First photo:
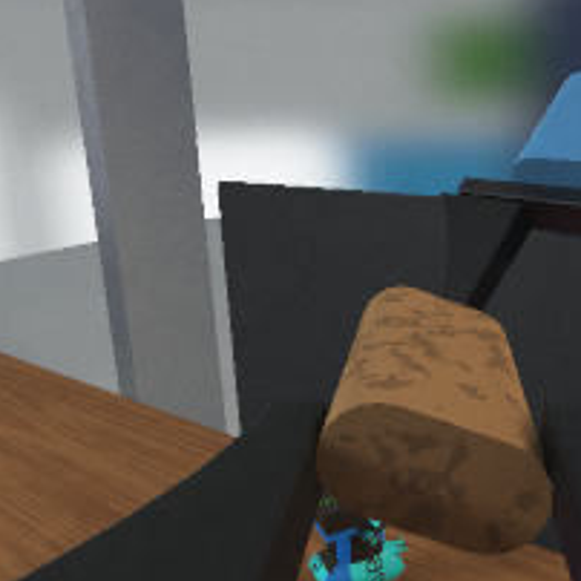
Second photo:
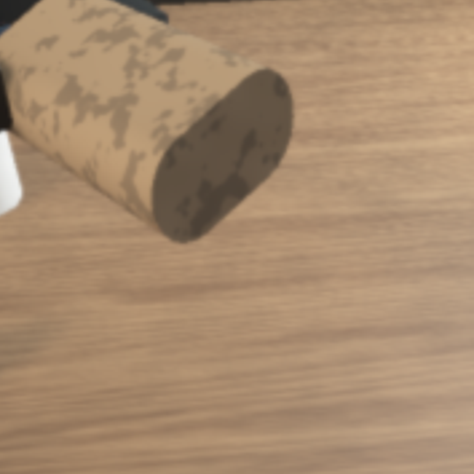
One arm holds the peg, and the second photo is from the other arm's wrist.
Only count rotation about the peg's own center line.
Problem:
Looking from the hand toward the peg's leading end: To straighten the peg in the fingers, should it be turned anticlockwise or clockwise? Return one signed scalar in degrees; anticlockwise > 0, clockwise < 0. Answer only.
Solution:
19

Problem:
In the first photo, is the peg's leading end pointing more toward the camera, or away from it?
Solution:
Away

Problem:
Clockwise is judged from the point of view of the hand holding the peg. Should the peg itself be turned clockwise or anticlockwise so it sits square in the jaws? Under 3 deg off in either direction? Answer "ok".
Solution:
Anticlockwise

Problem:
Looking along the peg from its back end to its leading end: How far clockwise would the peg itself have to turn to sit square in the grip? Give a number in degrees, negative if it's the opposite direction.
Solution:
-19
